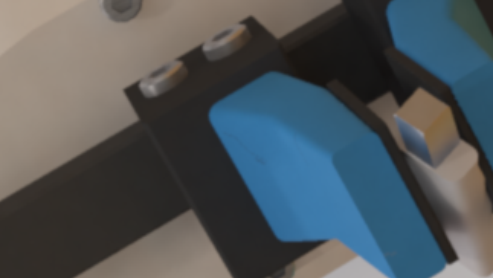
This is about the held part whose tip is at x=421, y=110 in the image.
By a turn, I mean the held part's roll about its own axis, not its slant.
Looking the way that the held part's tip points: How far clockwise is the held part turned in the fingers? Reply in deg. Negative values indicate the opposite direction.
19
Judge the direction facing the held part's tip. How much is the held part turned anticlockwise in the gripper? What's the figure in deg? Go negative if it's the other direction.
19
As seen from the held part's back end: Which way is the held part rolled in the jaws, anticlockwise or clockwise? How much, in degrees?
19 degrees clockwise
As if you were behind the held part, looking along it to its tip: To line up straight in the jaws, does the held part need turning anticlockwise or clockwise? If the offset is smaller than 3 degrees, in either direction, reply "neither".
Anticlockwise
